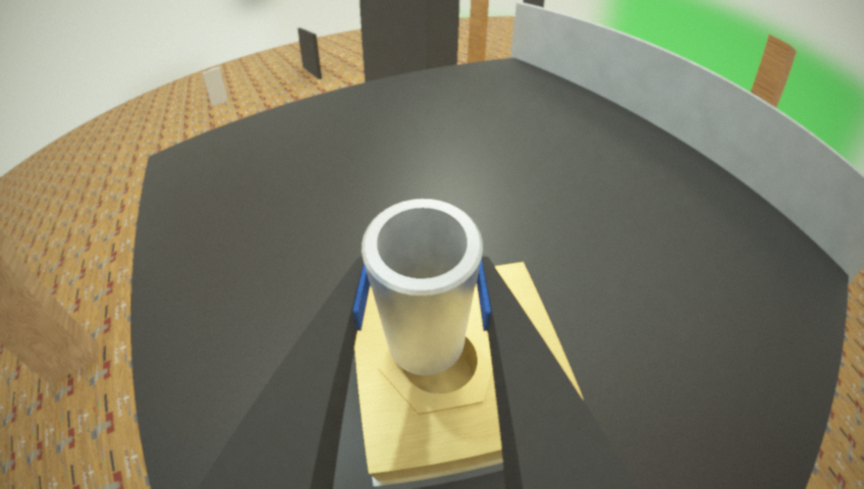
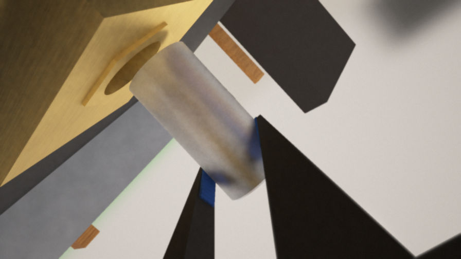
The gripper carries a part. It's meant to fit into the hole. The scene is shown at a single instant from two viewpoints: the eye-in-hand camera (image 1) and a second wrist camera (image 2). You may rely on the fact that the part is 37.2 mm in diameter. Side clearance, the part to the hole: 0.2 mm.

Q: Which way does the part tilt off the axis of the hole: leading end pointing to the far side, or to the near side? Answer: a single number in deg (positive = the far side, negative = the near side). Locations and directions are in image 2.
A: 7
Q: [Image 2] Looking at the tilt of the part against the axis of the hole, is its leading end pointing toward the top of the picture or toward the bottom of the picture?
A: up
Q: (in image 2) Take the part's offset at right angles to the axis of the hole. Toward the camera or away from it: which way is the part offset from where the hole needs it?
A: Away
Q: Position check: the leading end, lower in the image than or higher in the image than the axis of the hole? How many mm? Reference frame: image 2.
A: higher, 9.1 mm
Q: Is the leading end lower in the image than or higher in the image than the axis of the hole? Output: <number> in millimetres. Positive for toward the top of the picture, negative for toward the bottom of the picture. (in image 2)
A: 9.1
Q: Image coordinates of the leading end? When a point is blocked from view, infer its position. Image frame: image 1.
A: x=425, y=339
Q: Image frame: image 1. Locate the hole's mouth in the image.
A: x=439, y=358
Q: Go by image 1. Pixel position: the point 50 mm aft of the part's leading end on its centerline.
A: x=423, y=286
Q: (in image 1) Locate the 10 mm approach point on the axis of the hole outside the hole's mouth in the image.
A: x=440, y=349
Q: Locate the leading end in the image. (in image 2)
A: x=157, y=67
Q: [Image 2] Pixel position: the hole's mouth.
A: x=133, y=68
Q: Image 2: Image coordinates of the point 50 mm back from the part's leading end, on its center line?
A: x=223, y=138
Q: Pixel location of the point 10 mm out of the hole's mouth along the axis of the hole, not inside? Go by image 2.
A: x=148, y=83
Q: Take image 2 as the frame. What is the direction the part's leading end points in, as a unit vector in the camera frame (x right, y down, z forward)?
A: [-0.68, -0.73, -0.02]
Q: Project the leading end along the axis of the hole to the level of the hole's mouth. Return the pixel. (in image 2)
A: x=147, y=57
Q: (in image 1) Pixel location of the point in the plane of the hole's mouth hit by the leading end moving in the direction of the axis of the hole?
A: x=425, y=346
